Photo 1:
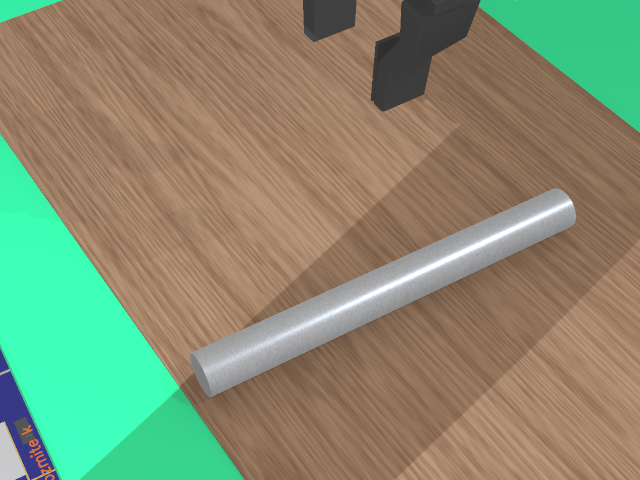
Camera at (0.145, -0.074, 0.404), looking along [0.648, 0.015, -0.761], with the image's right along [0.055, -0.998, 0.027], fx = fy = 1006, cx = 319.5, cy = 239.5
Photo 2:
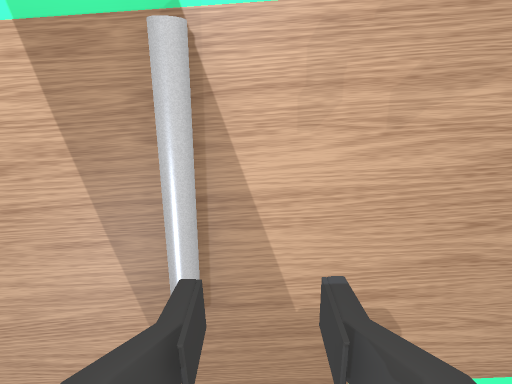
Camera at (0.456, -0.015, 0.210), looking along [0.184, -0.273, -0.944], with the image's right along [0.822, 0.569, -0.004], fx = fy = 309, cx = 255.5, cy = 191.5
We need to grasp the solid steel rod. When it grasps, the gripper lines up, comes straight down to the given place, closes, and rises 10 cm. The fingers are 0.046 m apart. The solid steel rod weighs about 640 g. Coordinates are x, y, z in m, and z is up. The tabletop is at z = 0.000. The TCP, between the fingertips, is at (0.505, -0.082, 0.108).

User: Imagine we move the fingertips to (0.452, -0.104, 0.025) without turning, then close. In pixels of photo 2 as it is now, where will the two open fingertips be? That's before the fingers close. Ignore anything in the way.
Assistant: (136, 201) and (208, 200)

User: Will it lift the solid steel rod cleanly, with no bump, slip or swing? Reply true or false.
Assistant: false
